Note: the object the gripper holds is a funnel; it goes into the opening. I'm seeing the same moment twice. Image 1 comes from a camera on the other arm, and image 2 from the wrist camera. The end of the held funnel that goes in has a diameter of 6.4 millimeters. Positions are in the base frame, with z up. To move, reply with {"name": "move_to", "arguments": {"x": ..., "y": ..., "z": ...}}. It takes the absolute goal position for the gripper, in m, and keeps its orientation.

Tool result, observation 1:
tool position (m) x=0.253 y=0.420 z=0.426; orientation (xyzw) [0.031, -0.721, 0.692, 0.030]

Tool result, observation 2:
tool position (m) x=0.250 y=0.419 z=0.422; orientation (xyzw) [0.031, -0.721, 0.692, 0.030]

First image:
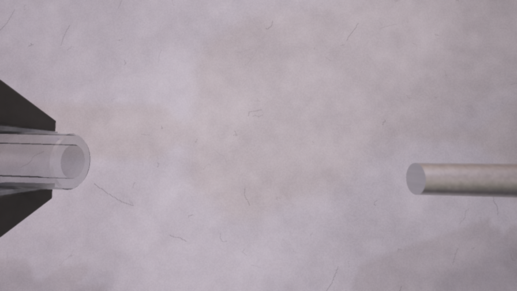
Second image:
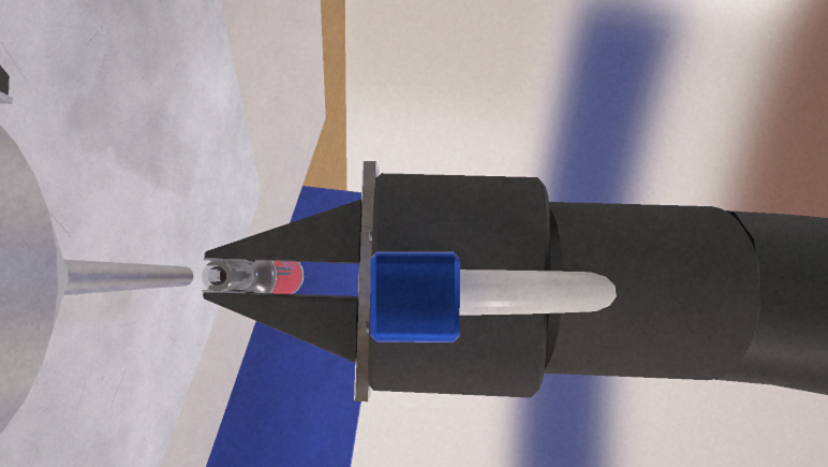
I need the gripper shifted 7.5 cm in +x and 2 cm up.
{"name": "move_to", "arguments": {"x": 0.325, "y": 0.419, "z": 0.442}}
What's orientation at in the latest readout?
[0.031, -0.721, 0.692, 0.030]
